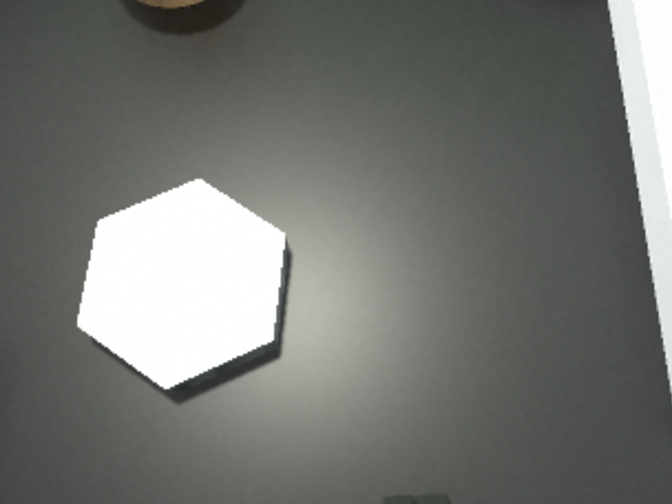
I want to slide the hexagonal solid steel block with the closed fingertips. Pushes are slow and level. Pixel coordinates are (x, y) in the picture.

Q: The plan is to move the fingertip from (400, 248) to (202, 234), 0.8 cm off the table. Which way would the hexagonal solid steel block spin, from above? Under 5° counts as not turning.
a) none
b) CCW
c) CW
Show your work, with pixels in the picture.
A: In the picture, it goes mostly left.
The center of mass is at (187, 284).
The push's line passes above the center of mass.
Pushing left, above the center of mass, turns it counterclockwise.
Answer: b
